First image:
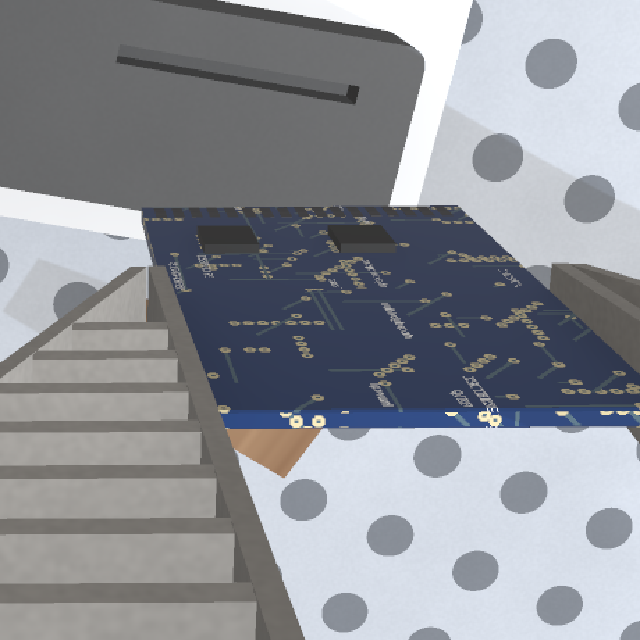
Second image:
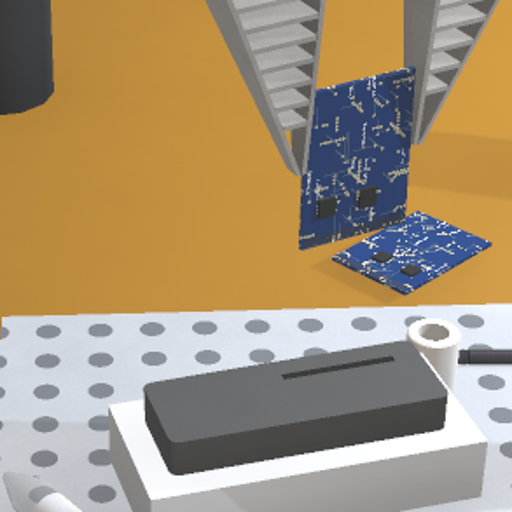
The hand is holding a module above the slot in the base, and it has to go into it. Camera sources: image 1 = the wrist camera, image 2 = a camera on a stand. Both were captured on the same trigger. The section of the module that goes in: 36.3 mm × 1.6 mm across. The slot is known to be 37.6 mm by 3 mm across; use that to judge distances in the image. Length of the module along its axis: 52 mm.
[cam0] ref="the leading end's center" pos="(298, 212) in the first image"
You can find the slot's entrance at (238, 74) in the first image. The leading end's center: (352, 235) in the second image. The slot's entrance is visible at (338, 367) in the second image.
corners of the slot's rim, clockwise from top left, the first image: (119, 44), (359, 86), (355, 104), (116, 62)
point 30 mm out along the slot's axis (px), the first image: (273, 124)
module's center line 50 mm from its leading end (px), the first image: (427, 408)
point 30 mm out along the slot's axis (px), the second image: (342, 289)
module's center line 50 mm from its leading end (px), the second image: (359, 86)
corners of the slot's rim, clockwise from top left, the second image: (280, 374), (391, 355), (395, 360), (284, 379)
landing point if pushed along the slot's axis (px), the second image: (343, 375)
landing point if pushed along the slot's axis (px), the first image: (231, 103)
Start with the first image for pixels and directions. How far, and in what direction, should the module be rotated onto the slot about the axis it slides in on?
10.6 degrees clockwise
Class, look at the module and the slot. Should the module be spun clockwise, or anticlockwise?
clockwise
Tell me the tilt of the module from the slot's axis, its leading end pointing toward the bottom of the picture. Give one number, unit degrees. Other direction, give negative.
1.1
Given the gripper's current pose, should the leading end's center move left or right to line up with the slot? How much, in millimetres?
right, 0.8 mm
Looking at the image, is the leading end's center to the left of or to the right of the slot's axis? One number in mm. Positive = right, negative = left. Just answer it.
-0.8
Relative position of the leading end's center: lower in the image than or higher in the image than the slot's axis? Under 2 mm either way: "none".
lower
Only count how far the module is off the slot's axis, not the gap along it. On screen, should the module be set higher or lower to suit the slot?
higher
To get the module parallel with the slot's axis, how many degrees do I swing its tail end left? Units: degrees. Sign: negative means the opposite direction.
0.1
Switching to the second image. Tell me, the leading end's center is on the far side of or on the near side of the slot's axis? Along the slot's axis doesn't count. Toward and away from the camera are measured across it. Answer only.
near side
